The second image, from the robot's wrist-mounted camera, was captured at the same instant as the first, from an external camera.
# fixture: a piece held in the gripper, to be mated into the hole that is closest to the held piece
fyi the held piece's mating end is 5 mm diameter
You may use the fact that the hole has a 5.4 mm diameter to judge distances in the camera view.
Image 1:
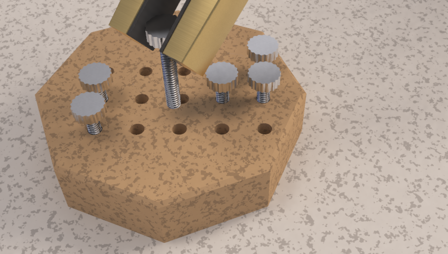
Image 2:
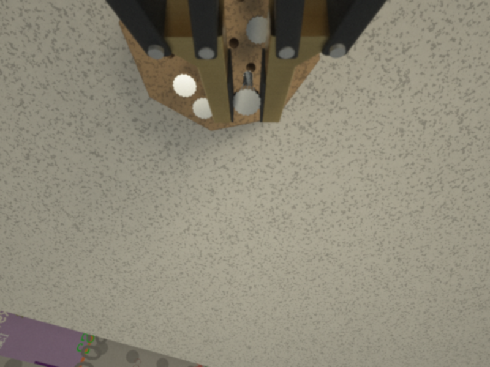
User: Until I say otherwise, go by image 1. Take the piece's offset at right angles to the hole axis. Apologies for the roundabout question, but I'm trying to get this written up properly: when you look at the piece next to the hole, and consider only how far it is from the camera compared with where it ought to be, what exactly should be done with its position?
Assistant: Move it closer to the camera

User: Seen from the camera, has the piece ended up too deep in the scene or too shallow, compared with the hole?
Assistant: Too deep

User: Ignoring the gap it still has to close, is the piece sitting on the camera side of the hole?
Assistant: No

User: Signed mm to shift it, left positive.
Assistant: -1 mm

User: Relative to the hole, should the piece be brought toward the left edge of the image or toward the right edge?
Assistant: It should be brought toward the right edge.

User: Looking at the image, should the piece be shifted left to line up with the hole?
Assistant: No
